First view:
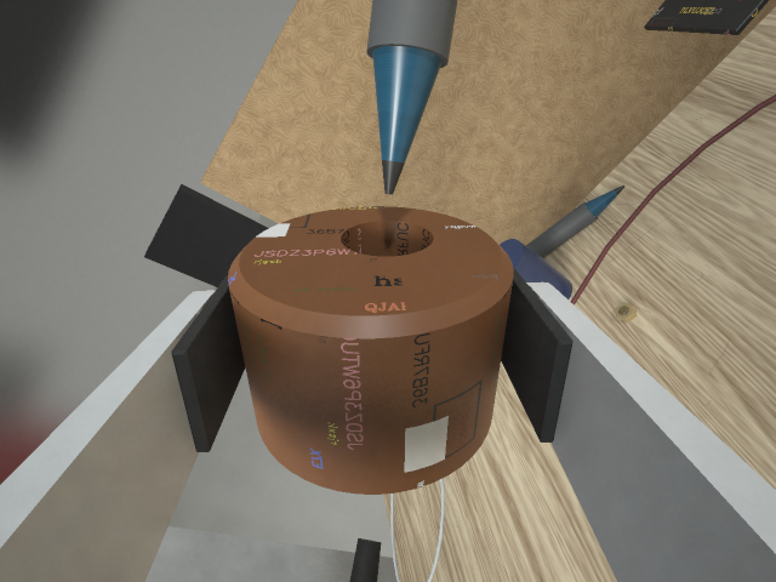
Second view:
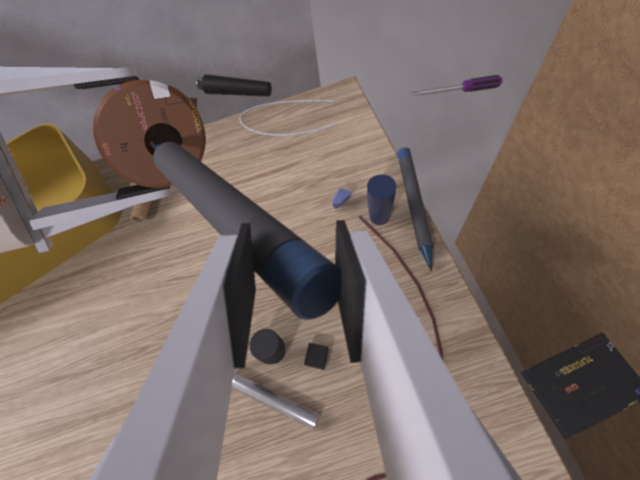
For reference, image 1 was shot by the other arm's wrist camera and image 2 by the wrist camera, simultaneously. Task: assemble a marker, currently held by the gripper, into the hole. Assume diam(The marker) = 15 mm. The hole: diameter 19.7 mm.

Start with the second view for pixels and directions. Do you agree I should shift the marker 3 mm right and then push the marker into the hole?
No. Tilt the marker's rear end 17° left and 6° toward the top of the picture, pivoting on its leading end. Then make that move, and guide it straight in.
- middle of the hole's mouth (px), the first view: (386, 237)
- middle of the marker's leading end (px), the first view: (388, 194)
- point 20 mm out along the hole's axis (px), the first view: (386, 139)
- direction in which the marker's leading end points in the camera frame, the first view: [-0.13, 0.97, 0.22]
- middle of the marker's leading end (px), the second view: (156, 145)
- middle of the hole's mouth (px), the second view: (163, 141)
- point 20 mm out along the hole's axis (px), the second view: (161, 146)
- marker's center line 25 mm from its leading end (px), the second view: (170, 158)
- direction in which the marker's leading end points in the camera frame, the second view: [-0.56, -0.42, 0.72]
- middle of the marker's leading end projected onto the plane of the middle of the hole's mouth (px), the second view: (158, 143)
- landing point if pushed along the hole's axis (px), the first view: (388, 242)
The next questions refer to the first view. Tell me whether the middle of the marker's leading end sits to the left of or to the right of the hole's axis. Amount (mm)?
0 mm
